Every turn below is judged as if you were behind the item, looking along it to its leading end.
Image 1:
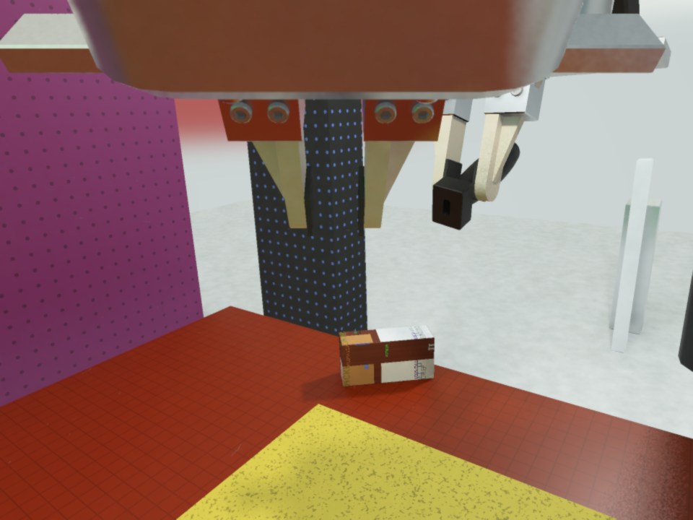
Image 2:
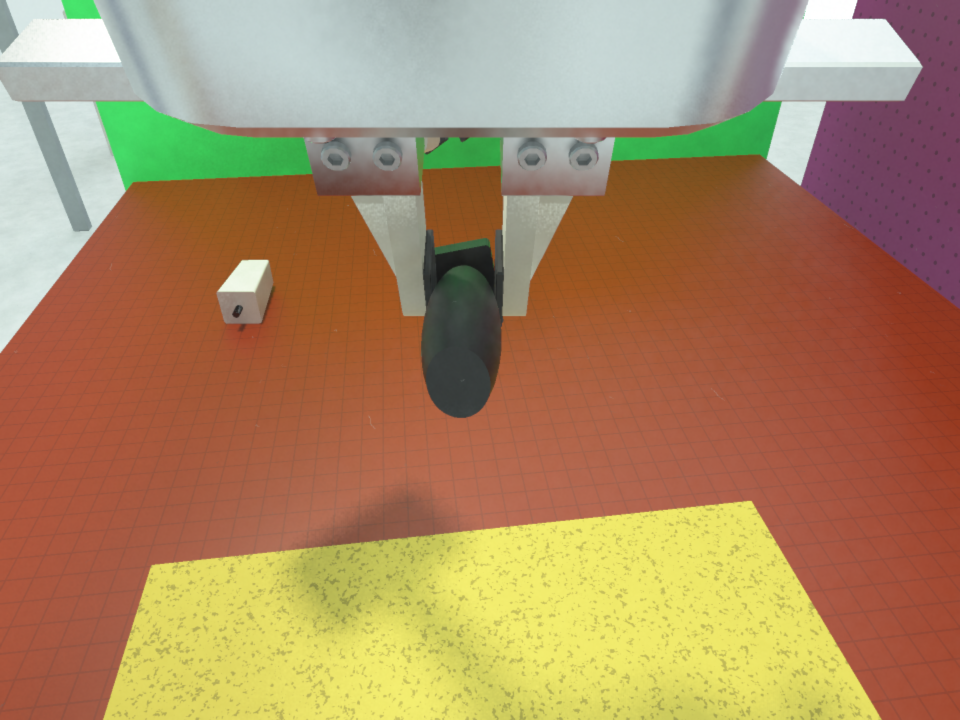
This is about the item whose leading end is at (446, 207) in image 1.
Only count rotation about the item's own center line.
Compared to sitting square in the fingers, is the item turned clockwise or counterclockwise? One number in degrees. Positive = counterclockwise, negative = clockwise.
11

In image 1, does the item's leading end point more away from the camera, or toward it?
toward
